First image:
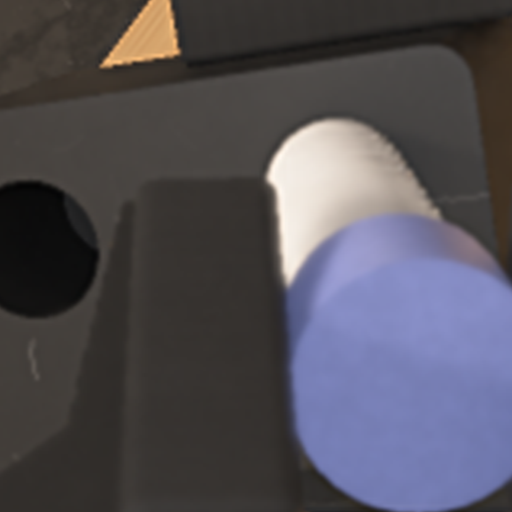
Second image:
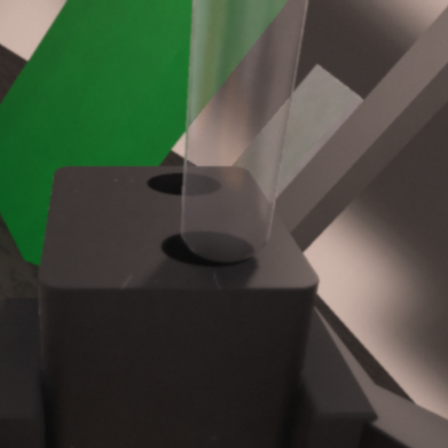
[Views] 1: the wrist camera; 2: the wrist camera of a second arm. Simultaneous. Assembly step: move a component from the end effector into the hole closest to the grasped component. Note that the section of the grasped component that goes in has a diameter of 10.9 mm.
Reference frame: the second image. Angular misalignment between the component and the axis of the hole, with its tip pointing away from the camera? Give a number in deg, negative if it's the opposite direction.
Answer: 15

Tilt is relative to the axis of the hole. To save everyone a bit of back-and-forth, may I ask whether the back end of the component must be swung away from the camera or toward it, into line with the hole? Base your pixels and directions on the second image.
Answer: Away

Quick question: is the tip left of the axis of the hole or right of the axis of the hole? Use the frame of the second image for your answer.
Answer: Right

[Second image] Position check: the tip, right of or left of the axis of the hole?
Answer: Right

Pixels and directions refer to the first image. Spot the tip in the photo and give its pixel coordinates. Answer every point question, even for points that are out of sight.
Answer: (336, 188)

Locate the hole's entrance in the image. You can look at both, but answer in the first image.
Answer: (342, 209)

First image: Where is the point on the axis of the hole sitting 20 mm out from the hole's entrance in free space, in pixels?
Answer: (286, 260)

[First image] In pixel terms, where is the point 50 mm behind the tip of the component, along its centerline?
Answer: (405, 350)

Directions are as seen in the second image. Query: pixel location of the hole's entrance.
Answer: (207, 248)

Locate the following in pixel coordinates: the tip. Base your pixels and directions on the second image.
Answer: (224, 237)

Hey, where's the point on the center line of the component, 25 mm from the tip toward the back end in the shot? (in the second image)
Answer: (245, 35)

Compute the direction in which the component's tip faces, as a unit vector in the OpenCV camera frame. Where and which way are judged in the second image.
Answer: [0.05, 0.70, 0.71]

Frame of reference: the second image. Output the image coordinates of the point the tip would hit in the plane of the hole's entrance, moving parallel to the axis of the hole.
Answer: (223, 248)

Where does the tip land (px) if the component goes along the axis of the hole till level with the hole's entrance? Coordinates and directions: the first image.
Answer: (340, 184)

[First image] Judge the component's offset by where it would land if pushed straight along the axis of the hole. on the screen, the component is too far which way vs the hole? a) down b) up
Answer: b

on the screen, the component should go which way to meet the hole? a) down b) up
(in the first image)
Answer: a
